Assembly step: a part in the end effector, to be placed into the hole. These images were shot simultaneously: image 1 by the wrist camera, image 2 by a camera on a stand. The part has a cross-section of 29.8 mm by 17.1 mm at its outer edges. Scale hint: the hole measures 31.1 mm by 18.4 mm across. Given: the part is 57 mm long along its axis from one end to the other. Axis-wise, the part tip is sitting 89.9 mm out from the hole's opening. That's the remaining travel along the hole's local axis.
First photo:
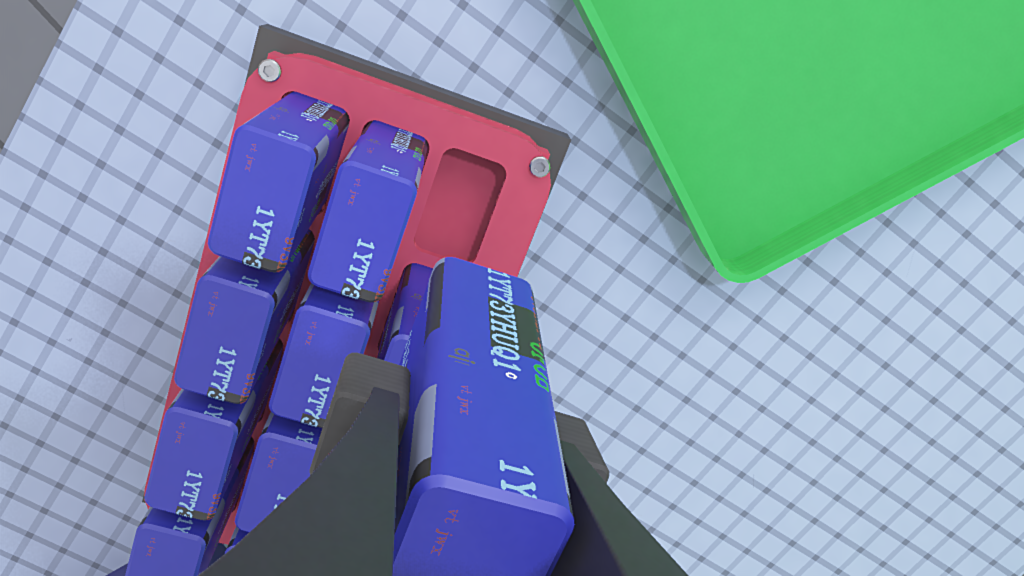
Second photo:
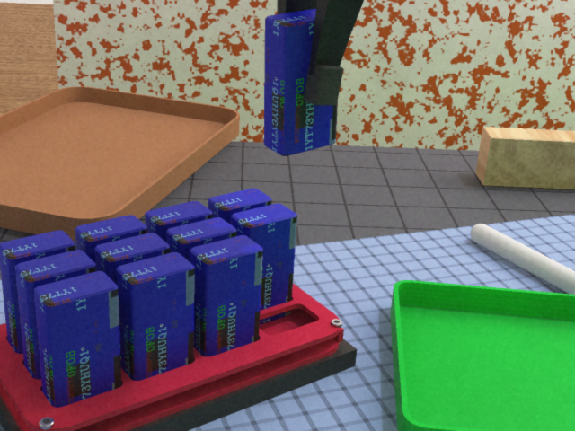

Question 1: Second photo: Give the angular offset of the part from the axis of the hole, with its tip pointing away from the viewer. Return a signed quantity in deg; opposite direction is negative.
+3
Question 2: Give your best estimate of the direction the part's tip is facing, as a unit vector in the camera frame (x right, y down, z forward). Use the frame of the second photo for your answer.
[-0.02, 0.89, 0.46]
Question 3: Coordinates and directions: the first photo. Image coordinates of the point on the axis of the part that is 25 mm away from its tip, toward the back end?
(458, 427)
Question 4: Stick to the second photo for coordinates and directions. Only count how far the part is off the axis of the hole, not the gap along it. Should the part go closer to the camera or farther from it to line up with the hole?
Closer
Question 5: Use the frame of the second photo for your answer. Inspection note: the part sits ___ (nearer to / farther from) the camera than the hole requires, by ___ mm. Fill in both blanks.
Farther from, 1.0 mm
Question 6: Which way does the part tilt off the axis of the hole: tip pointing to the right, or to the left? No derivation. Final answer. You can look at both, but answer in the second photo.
Right
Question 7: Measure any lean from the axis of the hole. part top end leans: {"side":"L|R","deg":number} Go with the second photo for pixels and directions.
{"side":"L","deg":2}
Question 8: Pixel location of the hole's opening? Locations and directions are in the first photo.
(459, 208)
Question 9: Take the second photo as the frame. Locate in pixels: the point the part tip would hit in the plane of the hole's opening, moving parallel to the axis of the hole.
(288, 318)
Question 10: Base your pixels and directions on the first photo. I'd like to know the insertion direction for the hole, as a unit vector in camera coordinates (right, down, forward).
[-0.06, -0.36, 0.93]
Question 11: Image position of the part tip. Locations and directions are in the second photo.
(300, 144)
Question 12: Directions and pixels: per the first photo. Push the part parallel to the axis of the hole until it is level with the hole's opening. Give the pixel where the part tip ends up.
(462, 202)
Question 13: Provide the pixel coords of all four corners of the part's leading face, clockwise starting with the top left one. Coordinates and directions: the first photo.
(442, 256), (531, 284), (475, 419), (392, 396)
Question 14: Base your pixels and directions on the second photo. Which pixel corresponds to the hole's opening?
(285, 319)
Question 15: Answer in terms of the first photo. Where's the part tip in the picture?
(459, 342)
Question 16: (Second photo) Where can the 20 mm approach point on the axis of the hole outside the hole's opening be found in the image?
(287, 283)
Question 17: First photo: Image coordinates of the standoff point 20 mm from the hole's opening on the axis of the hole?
(458, 229)
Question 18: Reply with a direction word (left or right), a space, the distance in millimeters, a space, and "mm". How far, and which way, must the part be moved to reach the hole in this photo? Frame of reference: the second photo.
left 1.6 mm
